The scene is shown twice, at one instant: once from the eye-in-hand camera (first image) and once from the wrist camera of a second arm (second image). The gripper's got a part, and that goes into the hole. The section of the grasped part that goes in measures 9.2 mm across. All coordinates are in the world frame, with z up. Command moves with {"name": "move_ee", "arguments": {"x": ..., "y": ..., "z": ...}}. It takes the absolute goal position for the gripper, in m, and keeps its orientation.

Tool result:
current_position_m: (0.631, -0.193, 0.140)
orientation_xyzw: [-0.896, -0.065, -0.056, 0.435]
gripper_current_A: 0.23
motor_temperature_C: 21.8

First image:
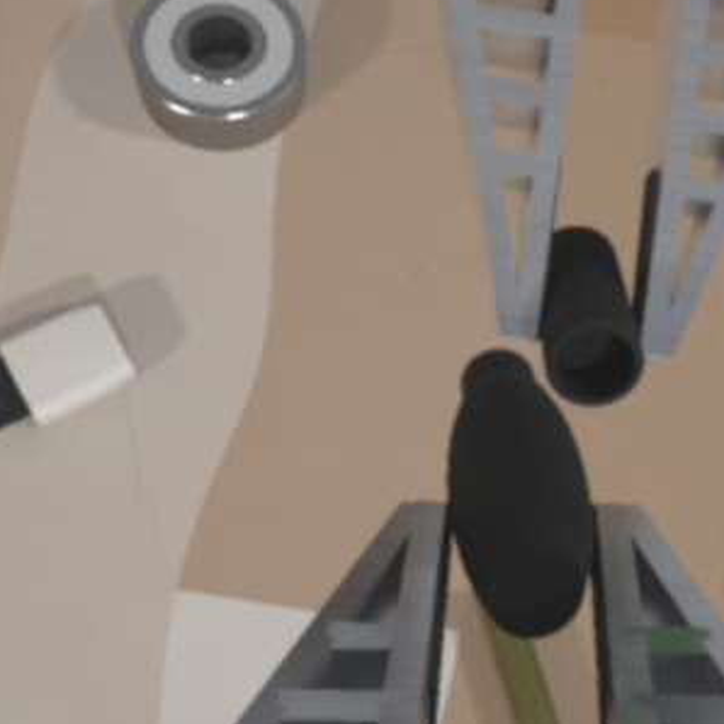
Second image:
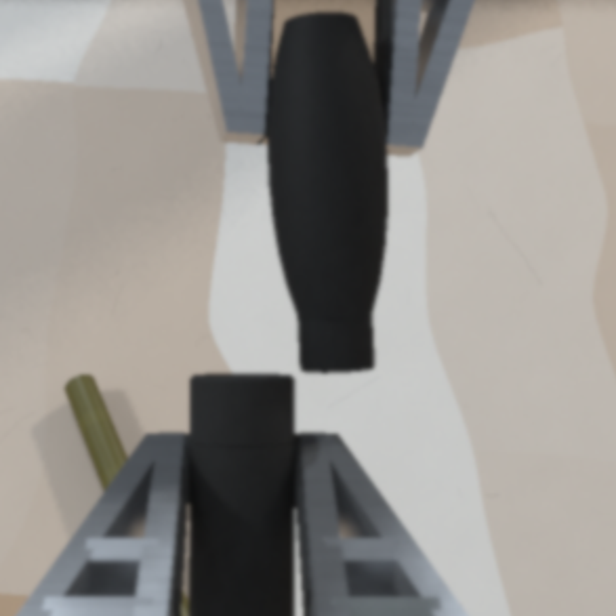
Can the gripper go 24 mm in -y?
{"name": "move_ee", "arguments": {"x": 0.631, "y": -0.217, "z": 0.140}}
